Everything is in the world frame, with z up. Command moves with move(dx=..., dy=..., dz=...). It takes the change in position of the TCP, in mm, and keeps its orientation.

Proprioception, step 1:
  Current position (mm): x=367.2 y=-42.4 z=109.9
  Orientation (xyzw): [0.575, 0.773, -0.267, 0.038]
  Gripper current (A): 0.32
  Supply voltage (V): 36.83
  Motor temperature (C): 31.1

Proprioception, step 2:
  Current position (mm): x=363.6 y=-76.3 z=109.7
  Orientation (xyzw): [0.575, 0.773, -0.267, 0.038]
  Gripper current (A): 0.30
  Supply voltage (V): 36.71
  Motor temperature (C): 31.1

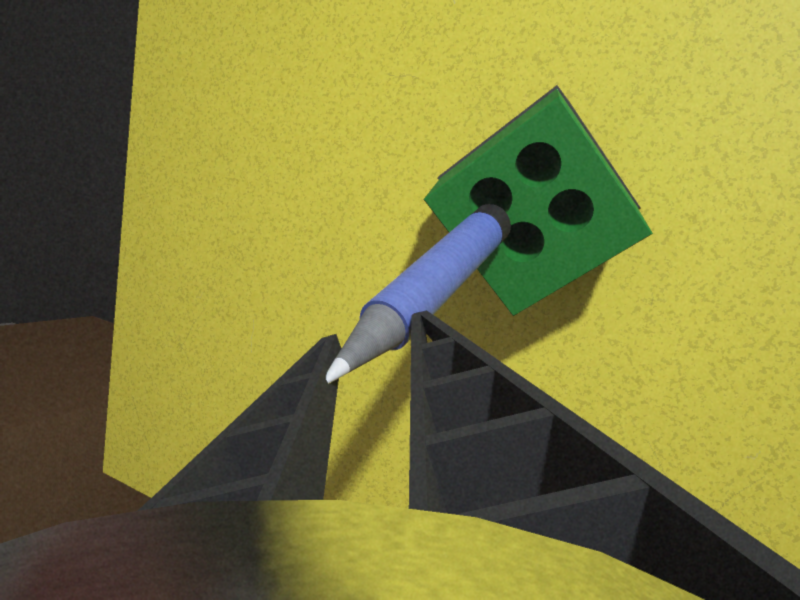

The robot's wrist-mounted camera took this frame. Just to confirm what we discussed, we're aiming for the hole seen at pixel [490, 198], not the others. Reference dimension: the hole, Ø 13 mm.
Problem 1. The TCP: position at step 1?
x=367.2 y=-42.4 z=109.9
